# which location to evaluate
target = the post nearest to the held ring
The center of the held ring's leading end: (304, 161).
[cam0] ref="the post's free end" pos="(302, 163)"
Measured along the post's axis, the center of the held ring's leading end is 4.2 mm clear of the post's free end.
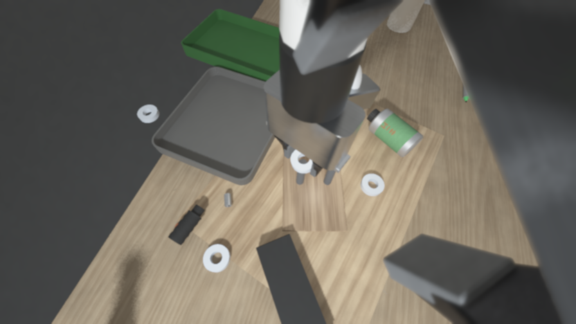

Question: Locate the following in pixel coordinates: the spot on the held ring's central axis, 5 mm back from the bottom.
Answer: (303, 159)

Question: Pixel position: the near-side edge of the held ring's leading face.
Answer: (302, 173)

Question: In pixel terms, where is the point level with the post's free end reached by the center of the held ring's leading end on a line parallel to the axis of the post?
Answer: (303, 163)

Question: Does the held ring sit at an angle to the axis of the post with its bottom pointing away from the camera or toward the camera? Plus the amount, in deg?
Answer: away, 4 deg

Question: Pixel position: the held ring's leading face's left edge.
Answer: (291, 160)
